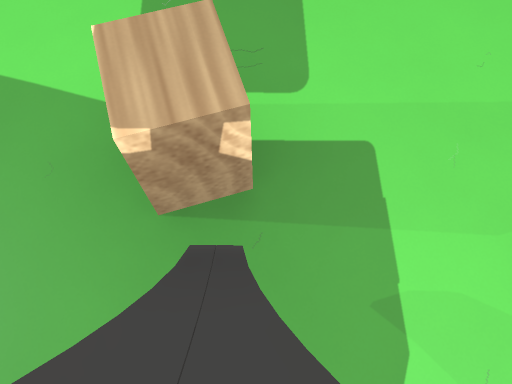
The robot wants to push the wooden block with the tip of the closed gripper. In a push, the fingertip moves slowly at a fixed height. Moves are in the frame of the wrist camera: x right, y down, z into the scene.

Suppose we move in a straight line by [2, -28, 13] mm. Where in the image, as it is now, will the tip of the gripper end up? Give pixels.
[230, 141]

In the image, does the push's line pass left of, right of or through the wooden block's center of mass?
Right of it

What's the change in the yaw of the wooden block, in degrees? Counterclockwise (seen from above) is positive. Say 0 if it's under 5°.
12

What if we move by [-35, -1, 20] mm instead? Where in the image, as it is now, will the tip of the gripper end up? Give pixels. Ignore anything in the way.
[96, 242]

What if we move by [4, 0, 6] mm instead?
[234, 251]

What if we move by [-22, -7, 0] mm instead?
[122, 225]

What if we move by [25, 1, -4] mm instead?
[329, 264]
